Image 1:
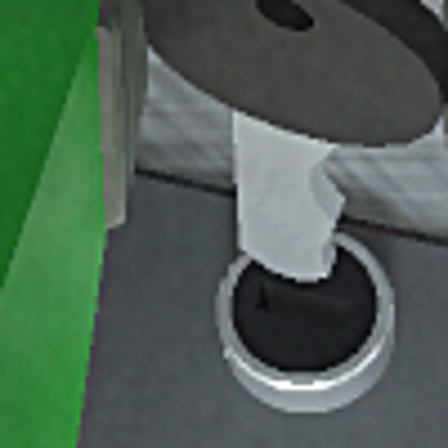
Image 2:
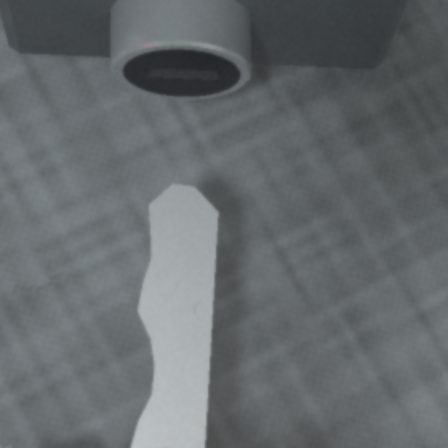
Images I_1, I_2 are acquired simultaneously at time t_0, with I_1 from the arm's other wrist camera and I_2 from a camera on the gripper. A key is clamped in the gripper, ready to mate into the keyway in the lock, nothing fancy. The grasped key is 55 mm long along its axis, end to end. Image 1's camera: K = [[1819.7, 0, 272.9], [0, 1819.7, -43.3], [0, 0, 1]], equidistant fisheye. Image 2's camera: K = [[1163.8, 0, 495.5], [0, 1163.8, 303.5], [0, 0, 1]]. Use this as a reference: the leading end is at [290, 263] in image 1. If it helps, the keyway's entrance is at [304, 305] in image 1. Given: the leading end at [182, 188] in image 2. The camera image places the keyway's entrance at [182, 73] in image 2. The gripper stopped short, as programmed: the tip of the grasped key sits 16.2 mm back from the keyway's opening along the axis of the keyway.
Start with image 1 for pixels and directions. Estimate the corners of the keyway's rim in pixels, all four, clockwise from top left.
[263, 281], [353, 302], [345, 329], [255, 308]
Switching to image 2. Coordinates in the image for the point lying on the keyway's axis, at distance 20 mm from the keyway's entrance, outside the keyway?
[185, 222]
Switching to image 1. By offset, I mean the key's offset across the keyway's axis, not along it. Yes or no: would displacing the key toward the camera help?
No
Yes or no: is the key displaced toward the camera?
Yes
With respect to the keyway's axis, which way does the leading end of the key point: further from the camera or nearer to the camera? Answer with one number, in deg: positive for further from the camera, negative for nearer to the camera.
2.6
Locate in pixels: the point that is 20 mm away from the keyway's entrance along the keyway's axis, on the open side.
[290, 225]
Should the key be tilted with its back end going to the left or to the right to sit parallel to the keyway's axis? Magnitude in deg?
3.7° left
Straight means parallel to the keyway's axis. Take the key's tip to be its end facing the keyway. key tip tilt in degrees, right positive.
-3.7
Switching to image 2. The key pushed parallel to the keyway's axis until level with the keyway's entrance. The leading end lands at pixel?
[180, 66]
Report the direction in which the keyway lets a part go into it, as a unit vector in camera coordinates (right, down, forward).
[-0.08, -0.97, 0.22]
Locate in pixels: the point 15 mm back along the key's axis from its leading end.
[174, 305]
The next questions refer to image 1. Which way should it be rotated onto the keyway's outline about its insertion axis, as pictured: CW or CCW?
CCW
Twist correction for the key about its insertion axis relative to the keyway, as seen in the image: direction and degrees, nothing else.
counterclockwise 4.3°
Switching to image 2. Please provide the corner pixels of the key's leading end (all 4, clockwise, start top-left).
[172, 184], [194, 186], [192, 192], [170, 190]
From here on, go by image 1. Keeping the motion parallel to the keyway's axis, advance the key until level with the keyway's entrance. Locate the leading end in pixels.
[301, 326]
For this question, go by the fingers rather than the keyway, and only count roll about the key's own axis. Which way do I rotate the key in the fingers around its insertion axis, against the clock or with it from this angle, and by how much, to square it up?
Against the clock, 19.4°
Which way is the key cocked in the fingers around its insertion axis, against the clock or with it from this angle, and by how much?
With the clock, 19.4°
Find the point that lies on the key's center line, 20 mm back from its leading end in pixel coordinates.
[291, 177]
